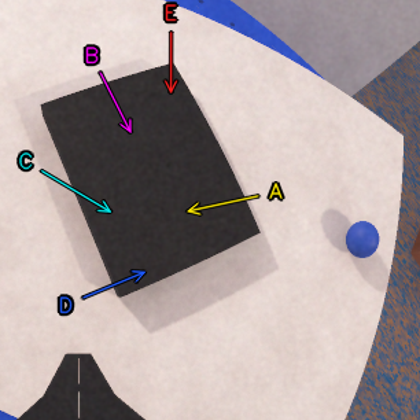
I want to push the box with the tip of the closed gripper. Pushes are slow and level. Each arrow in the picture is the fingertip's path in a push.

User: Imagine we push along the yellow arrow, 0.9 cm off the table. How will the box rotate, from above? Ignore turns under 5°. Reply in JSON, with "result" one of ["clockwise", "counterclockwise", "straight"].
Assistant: {"result": "clockwise"}
